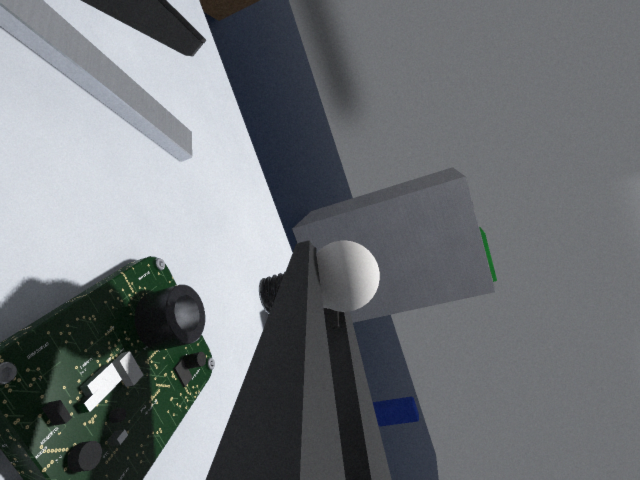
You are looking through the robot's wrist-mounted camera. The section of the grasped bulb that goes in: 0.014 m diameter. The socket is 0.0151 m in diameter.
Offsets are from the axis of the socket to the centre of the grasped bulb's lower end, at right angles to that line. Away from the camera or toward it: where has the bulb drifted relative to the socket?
Toward it

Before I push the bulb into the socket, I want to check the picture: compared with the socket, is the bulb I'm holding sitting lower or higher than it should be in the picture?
lower

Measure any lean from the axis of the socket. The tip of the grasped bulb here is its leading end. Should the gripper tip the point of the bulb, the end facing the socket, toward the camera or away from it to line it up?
Away from it

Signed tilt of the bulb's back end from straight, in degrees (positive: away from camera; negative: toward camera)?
+4°
